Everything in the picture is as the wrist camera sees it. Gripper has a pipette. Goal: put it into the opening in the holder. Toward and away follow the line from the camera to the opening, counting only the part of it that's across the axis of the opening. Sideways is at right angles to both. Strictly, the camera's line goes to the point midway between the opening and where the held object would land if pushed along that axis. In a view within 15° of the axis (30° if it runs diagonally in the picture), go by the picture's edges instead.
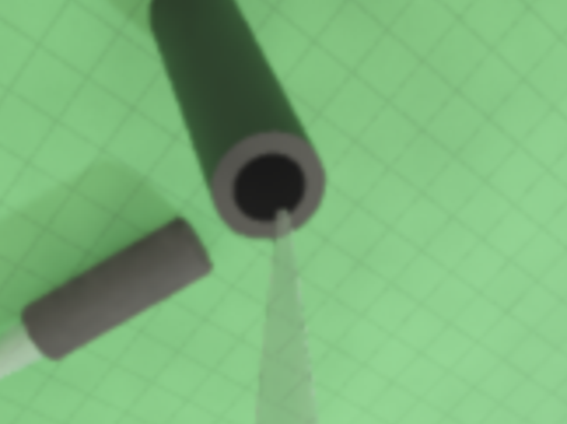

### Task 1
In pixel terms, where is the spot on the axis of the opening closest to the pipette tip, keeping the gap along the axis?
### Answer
(280, 212)

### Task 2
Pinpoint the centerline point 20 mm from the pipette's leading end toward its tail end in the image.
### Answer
(284, 308)

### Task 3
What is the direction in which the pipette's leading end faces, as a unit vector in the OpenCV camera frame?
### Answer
[-0.03, -0.81, 0.58]

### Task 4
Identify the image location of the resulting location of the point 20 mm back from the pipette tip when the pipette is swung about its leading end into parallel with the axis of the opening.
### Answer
(313, 284)

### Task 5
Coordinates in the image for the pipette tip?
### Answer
(282, 215)

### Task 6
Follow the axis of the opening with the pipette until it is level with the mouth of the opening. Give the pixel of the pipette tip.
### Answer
(271, 191)

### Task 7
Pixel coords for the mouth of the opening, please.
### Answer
(269, 188)

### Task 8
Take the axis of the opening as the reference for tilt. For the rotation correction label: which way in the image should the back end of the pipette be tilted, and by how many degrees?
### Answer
Right, 15°

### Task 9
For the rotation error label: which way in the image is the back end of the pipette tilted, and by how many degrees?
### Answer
Left, 15°

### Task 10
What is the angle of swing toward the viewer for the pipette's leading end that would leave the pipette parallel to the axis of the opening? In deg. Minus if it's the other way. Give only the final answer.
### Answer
-7

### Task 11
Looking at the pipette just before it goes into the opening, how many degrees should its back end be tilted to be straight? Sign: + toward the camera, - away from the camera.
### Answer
+7°
